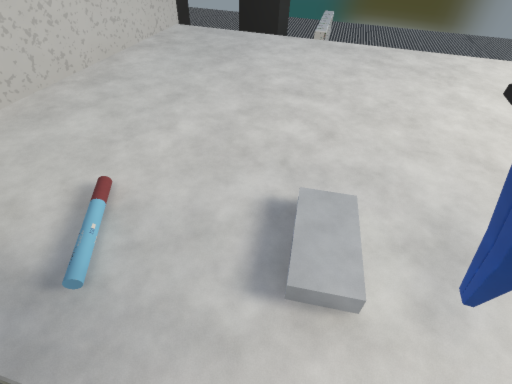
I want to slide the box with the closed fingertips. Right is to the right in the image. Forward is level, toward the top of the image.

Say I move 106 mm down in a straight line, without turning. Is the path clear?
No
